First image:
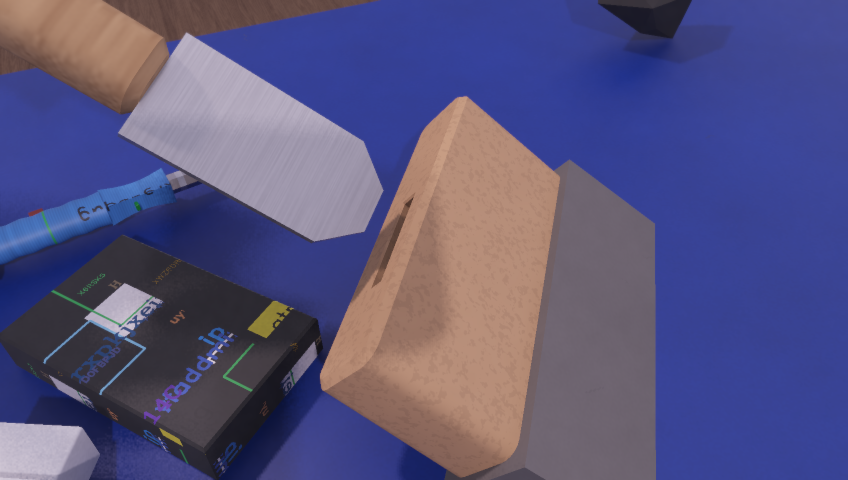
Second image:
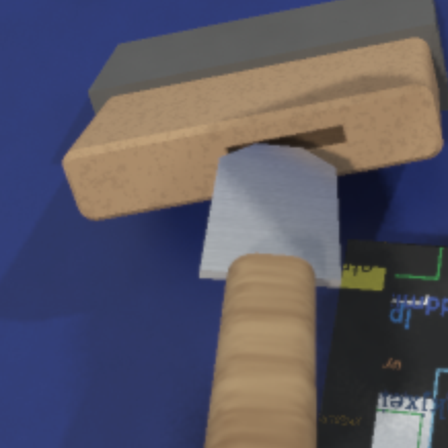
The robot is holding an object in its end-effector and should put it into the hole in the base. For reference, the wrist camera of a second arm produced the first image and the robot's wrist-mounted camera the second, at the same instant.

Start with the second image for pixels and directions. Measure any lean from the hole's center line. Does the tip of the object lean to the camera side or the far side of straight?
It leans to the camera side, by 3°.
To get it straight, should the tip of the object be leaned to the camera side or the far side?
Lean it 3° to the far side.
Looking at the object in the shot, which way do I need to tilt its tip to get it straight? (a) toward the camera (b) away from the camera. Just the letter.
b
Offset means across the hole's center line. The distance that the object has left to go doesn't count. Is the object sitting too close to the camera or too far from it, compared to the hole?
Too close
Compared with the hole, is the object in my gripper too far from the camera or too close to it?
It's too close to the camera.
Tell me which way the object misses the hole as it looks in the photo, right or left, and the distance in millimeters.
Left, 1 millimeter
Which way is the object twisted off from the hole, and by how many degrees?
Clockwise, 20°
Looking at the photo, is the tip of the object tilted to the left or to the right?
To the left.
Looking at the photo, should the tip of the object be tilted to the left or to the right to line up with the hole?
To the right.
